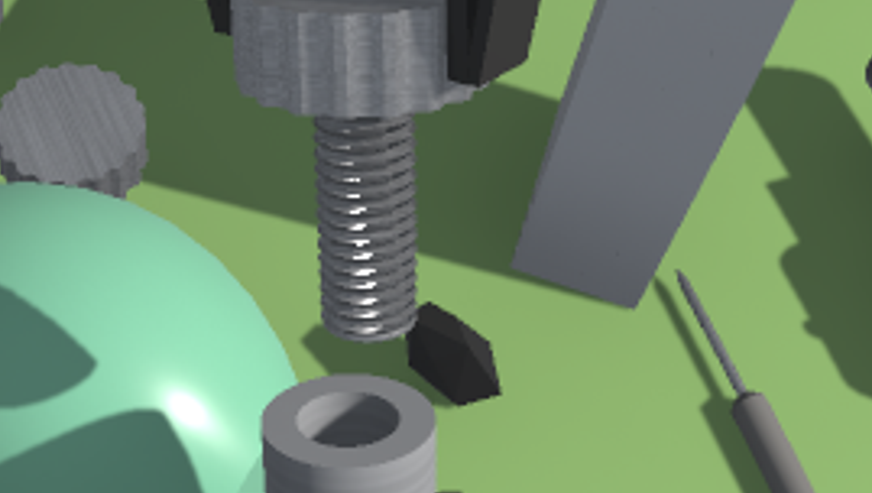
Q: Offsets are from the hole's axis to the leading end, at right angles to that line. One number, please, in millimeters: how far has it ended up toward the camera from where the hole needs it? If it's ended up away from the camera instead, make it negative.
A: -1.0 mm

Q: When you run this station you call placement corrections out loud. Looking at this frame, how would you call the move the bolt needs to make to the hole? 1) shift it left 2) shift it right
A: 1
